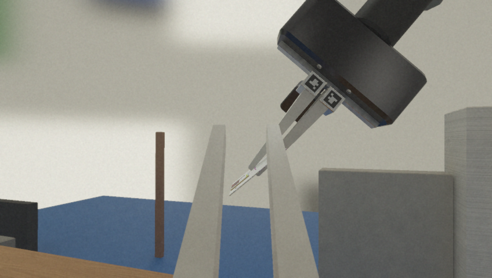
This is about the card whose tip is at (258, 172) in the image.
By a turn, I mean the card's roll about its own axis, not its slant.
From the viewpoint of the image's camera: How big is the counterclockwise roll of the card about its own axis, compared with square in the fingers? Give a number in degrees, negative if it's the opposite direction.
-10.1
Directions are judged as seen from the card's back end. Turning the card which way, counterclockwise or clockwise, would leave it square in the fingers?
Clockwise
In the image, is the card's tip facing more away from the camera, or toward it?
Toward
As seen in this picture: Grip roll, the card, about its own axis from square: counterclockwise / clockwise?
Clockwise
